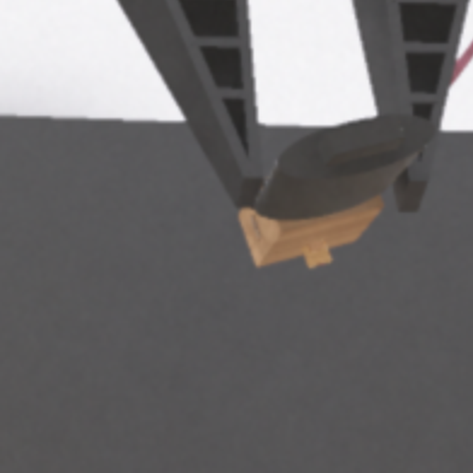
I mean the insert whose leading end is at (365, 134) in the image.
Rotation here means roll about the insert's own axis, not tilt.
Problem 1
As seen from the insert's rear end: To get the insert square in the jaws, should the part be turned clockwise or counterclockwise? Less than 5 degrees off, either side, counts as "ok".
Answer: counterclockwise
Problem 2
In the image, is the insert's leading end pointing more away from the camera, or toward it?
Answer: toward
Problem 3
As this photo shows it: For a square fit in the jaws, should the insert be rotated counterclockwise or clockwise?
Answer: clockwise
